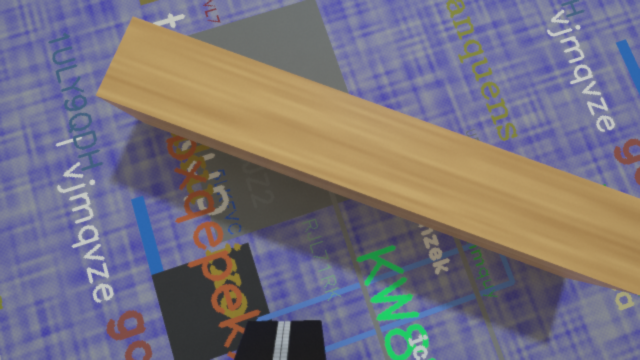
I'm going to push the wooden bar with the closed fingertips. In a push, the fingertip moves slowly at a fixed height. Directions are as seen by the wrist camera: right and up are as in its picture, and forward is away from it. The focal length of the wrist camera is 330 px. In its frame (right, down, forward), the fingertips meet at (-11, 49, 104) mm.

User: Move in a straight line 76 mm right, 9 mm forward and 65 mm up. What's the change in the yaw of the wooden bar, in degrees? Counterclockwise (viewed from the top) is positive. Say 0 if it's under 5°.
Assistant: 29
